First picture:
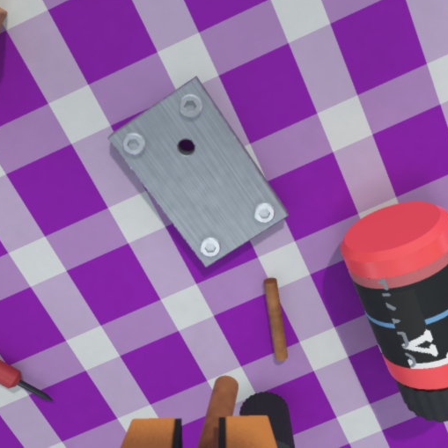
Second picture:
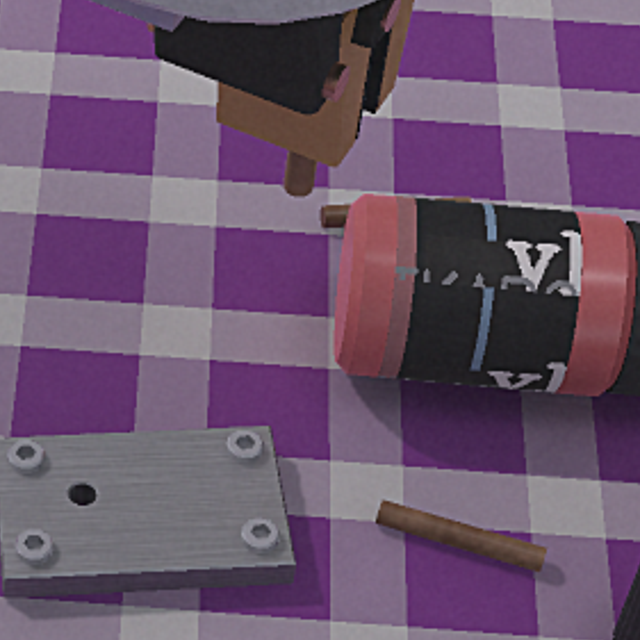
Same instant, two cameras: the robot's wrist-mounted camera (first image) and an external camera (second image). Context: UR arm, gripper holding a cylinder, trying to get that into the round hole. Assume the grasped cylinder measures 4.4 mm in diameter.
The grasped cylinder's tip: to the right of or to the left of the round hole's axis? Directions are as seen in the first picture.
right

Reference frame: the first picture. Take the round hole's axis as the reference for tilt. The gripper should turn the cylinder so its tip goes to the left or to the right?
So the tip goes to the left.

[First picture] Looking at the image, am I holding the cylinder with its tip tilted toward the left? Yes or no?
No

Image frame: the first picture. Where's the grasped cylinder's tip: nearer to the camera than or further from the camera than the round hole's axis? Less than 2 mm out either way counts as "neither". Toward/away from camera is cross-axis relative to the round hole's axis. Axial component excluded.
further

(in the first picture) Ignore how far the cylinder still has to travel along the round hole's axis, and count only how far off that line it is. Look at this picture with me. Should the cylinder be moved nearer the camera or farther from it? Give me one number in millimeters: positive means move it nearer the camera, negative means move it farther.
+25.0 mm

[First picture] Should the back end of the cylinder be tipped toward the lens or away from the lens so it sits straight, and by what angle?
Toward the lens, 4°
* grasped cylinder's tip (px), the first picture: [226, 385]
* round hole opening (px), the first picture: [186, 147]
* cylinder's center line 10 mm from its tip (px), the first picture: [216, 426]
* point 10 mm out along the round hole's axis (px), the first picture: [183, 155]
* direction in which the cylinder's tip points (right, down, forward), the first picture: [0.10, -0.37, 0.92]
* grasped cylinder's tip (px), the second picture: [298, 184]
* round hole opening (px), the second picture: [82, 493]
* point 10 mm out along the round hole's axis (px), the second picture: [84, 456]
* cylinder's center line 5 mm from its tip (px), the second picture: [301, 163]
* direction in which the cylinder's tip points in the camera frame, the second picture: [0.00, 0.48, 0.88]
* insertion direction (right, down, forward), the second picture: [-0.03, 0.62, 0.78]
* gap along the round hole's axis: 0.0759 m
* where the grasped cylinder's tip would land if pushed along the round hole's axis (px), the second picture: [249, 510]
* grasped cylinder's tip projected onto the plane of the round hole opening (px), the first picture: [225, 232]
